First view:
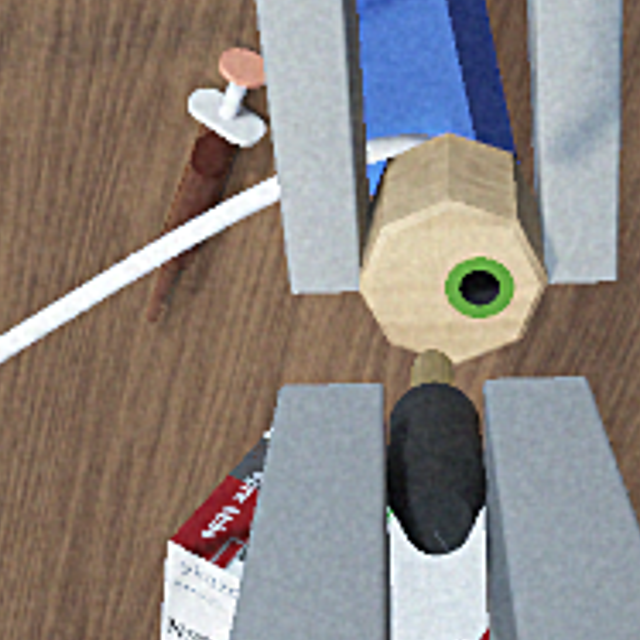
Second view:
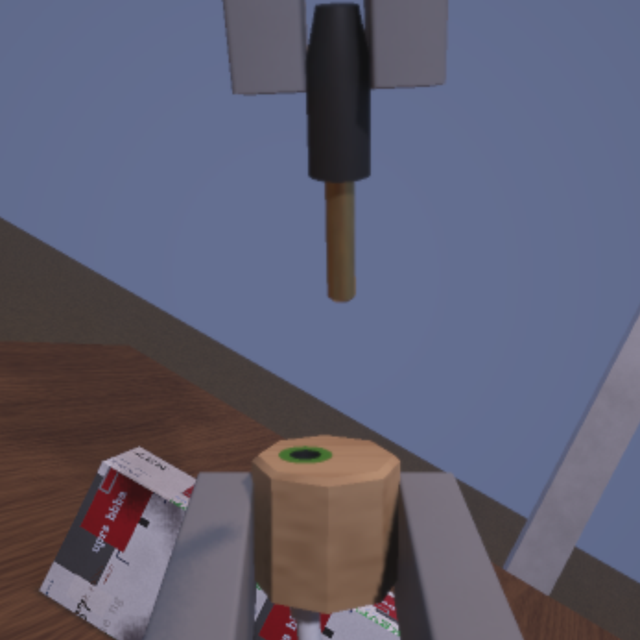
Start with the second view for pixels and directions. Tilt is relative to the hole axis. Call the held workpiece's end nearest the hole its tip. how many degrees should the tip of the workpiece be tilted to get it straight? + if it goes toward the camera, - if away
+16°

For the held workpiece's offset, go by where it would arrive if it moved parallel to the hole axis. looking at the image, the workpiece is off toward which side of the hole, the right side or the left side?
the right side

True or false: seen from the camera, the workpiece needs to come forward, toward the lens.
False

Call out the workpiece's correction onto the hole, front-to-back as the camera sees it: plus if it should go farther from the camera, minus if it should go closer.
+5.2 mm
